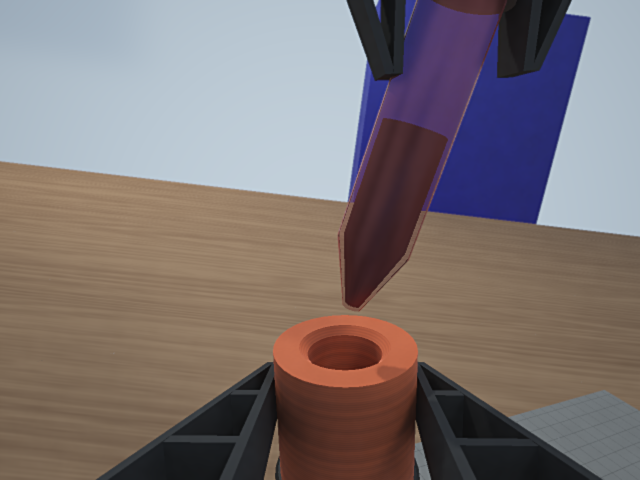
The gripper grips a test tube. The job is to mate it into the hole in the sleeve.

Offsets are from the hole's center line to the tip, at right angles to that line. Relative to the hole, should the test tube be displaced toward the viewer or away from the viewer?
Away from the viewer
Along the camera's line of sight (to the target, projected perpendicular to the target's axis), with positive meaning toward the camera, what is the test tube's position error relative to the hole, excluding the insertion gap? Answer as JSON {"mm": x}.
{"mm": 2.2}
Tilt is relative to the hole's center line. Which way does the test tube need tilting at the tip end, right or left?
Right
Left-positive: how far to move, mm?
1.7 mm
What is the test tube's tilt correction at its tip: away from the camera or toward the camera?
The tip needs 3° away from the camera.
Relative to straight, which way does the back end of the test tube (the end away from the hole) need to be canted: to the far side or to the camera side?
Camera side
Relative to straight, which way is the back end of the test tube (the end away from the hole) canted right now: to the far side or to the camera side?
Far side
